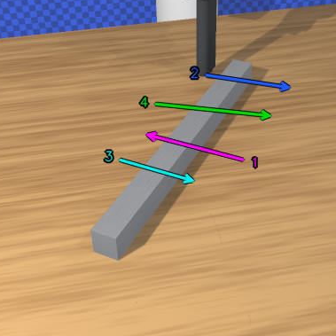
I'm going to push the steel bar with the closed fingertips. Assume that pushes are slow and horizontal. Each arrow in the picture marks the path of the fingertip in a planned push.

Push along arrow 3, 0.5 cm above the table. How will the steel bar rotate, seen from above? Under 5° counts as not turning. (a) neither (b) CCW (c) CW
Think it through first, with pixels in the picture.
The push goes from [120, 160] to [192, 180].
In the picture, it goes mostly right.
The center of mass is at [186, 140]. Projected to the push's height, it's at [187, 145].
The push's line passes below the center of mass.
Pushing right, below the center of mass, turns it counterclockwise.
Answer: b
